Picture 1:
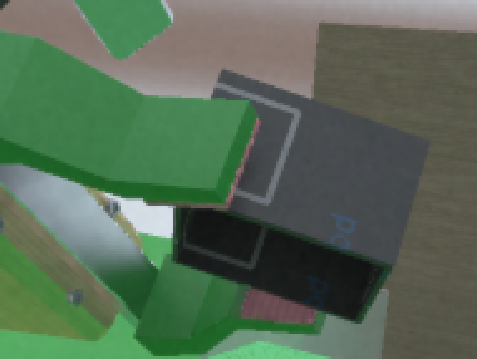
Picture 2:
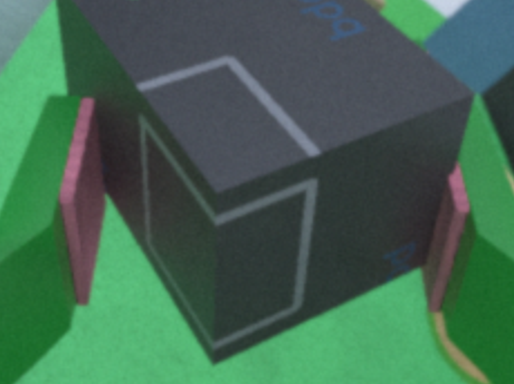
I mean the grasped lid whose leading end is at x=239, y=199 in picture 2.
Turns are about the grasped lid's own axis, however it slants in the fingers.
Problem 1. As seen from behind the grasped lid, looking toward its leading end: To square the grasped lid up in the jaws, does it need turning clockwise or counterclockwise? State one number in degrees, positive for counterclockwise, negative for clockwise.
-30
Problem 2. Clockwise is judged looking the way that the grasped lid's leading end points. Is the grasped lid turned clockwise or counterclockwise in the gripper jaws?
counterclockwise
